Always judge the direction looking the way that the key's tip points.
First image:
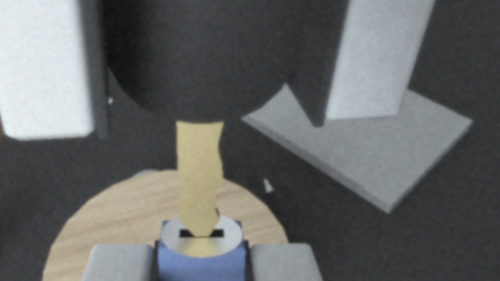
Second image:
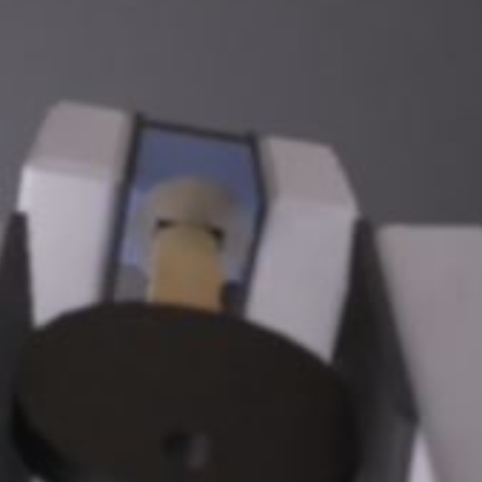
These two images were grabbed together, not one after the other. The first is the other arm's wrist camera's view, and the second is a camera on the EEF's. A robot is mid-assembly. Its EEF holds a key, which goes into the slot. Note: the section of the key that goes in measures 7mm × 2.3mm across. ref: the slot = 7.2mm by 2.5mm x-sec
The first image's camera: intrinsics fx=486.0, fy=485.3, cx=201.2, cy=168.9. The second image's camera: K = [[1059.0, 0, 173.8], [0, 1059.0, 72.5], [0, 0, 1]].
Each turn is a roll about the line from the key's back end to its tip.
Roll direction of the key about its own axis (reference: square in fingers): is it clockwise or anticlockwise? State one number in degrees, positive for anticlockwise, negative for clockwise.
-9
